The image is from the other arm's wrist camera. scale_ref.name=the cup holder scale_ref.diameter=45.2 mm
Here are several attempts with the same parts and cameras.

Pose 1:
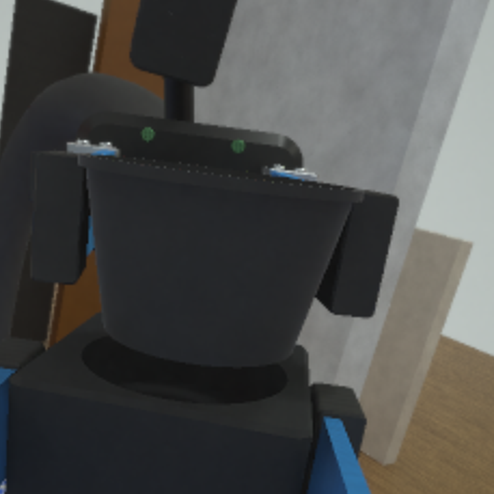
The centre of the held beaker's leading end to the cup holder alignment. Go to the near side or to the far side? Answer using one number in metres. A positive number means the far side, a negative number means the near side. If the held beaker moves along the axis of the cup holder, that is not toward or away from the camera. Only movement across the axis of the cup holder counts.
0.0010

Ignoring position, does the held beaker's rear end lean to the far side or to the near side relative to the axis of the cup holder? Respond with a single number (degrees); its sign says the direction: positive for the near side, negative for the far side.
0

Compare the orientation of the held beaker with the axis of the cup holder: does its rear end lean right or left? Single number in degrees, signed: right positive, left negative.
0

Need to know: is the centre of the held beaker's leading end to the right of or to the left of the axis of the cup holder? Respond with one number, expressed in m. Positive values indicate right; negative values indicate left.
0.0020

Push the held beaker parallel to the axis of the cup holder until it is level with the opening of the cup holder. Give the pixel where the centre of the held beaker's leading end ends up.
(194, 365)

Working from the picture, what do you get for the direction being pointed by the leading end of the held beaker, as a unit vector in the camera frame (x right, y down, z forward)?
[-0.12, 0.95, 0.30]

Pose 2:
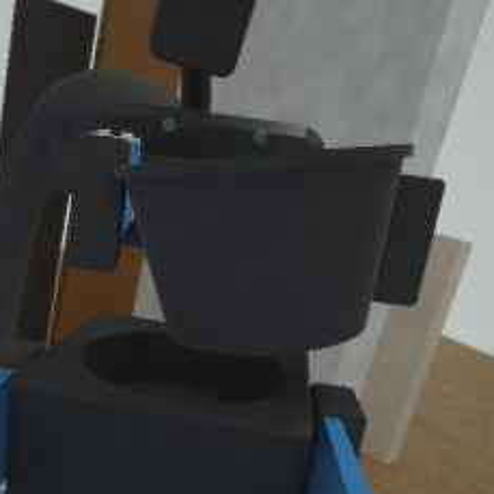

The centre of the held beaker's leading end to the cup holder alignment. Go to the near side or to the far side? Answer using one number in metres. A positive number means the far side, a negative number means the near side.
0.0021

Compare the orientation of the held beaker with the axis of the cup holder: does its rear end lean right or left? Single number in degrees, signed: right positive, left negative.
-11

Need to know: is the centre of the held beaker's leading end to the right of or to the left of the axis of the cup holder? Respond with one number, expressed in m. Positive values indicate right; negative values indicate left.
0.0156

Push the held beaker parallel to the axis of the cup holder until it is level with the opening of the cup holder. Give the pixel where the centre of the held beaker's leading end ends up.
(255, 376)

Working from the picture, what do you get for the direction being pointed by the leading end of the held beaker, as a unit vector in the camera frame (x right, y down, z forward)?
[0.08, 0.95, 0.30]

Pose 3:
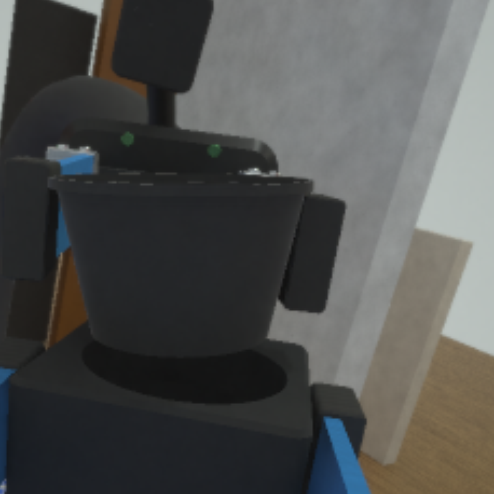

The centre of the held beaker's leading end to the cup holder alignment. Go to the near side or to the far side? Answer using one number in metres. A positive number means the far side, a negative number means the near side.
-0.0089

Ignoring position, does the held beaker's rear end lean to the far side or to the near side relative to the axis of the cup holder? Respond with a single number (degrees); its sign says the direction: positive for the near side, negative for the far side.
0

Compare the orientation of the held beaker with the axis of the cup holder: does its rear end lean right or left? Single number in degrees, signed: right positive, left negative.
-6

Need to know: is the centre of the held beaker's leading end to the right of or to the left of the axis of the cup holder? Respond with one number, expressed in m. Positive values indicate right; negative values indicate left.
-0.0022

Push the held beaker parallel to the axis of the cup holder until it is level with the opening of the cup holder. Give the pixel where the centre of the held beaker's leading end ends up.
(177, 348)

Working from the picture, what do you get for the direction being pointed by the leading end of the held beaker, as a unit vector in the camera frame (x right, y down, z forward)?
[-0.01, 0.95, 0.30]

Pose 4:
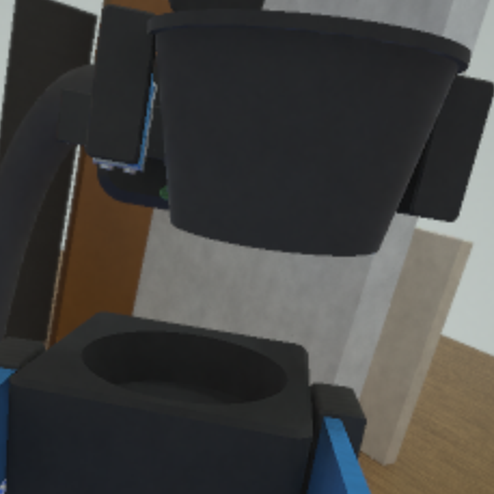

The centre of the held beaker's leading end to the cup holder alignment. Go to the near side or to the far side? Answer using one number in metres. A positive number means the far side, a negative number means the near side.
0.0043

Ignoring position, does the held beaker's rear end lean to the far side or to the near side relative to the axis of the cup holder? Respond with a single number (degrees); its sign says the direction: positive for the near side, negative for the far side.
2

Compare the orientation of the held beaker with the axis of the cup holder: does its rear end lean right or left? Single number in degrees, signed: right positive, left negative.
0

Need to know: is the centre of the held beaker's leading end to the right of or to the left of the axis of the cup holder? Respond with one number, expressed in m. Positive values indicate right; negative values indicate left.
0.0140

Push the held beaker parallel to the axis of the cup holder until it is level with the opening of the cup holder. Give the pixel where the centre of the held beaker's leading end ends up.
(248, 378)

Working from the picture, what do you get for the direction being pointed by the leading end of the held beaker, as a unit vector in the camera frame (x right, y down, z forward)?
[-0.11, 0.94, 0.33]

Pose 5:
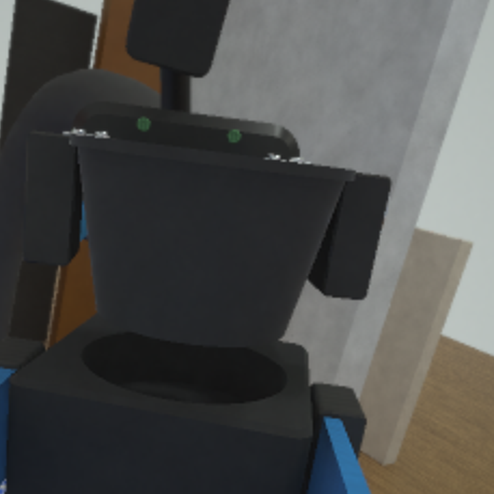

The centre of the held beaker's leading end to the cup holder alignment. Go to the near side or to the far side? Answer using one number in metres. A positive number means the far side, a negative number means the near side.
0.0000

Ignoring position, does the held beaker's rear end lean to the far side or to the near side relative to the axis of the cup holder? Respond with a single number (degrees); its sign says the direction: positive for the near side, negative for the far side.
0

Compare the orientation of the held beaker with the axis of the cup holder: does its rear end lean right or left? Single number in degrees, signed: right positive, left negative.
0

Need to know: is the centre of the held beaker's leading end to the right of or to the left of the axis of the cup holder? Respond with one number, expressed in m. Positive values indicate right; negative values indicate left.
0.0000

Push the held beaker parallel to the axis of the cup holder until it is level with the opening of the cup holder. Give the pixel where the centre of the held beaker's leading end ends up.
(185, 362)

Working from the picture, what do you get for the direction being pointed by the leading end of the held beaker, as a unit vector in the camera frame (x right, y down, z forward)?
[-0.12, 0.95, 0.30]
